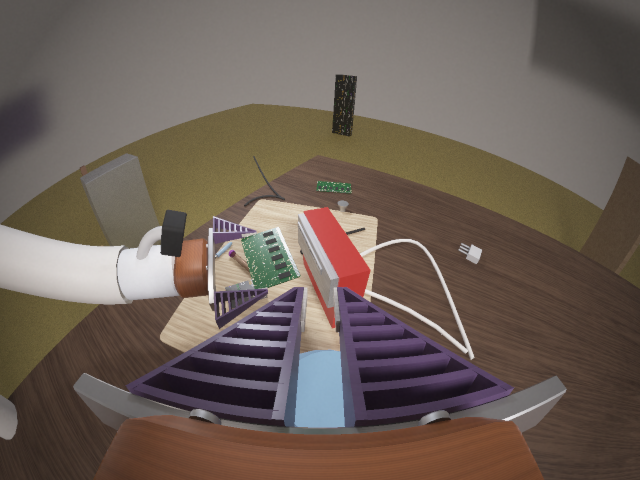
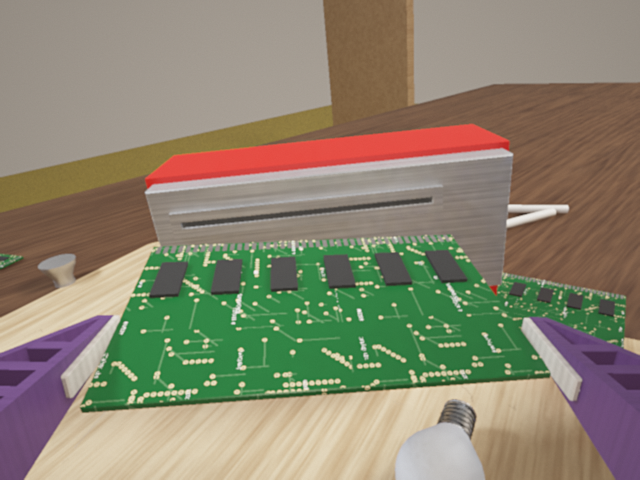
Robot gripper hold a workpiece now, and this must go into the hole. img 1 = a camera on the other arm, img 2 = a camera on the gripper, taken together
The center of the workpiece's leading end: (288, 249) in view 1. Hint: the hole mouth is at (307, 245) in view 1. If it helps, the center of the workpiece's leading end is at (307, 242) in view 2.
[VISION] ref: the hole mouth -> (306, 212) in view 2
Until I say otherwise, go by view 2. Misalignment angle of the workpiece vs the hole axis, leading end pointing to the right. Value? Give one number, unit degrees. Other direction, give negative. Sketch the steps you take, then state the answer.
Leading end at (307, 242)
50 mm back along its center line: (326, 378)
If it were straight, that would be at (307, 357)
The difference has a component of 18.5 px to the right
At about 5.41 px/mm, that's 18.5 / 5.41 = 3.4 mm
Its tail end leans asin(3.4 / 50) = 4° that way, so its leading end points to the left
So: -4
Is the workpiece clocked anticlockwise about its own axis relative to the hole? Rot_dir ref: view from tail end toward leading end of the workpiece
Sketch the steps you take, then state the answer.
Across its leading end, its midline runs from (161, 248) to (443, 236)
Matched to the hole, that would run from (165, 260) to (445, 224)
So it's rolled about 6° clockwise
So: No
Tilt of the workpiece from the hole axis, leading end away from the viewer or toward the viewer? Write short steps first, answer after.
If it were straight, the workpiece would be seen about 25° from end-on
It's seen about 31° from end-on
Its tail end leans 31 - 25 = 6° away from the viewer, so its leading end points toward the viewer
So: Toward
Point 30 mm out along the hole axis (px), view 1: (284, 250)
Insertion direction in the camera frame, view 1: [0.94, -0.18, 0.29]
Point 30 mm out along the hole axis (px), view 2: (307, 251)
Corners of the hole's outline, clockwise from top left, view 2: (186, 222), (427, 197), (427, 203), (187, 227)
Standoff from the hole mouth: 24.2 mm
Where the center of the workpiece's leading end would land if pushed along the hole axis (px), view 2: (306, 212)
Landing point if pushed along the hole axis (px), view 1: (307, 245)
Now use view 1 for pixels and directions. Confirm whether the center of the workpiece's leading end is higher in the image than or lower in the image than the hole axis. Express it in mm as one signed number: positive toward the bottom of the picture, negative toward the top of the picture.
-0.1
